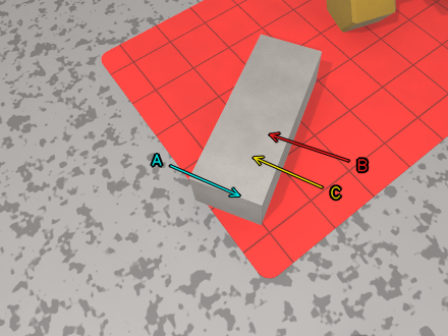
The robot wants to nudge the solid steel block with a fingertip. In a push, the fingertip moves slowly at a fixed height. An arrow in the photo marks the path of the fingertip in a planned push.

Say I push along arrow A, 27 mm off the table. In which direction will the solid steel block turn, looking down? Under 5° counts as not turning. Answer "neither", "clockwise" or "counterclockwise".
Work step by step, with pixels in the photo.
The push goes from (170, 165) to (238, 195).
In the photo, it goes mostly right.
The center of mass is at (261, 123).
The push's line passes below the center of mass.
Pushing right, below the center of mass, turns it counterclockwise.
Answer: counterclockwise
